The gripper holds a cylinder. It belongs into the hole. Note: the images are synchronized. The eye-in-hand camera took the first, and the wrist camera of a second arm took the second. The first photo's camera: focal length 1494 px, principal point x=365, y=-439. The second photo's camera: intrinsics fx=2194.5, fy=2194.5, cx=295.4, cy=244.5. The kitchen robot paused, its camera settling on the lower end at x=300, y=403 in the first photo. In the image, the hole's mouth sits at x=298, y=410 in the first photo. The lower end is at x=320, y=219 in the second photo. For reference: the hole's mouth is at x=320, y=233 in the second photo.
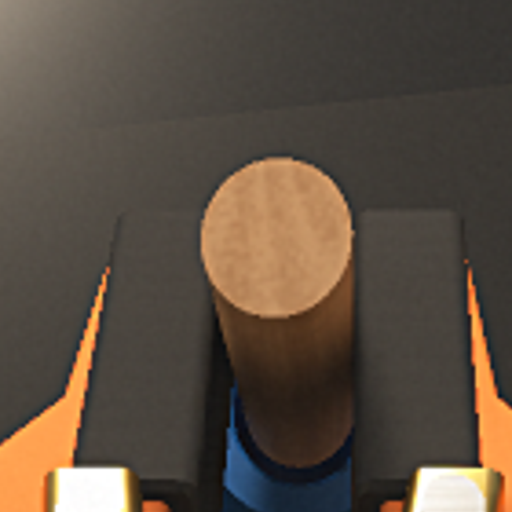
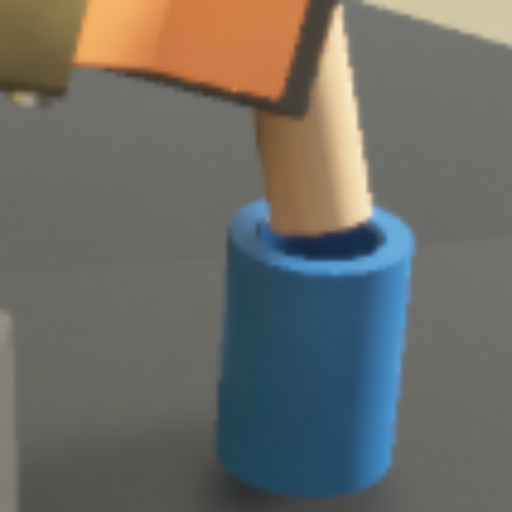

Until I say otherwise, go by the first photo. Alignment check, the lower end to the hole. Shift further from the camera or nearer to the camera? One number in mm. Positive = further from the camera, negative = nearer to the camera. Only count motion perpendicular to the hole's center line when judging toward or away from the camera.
0.1
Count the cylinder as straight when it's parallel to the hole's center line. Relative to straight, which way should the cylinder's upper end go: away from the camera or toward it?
Its upper end should go away from the camera.
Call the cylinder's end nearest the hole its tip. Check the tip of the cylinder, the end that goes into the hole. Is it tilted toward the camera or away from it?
Away from it
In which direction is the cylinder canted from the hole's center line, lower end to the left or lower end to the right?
Right
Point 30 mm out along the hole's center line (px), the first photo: x=348, y=257
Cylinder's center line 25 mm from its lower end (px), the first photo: x=291, y=336
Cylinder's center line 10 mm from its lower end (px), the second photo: x=306, y=131
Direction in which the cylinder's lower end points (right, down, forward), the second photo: [0.16, 0.95, 0.28]
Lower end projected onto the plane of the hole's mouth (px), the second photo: x=319, y=232
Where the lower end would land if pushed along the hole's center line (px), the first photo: x=297, y=411
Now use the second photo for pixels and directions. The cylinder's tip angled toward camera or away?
toward
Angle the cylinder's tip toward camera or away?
away
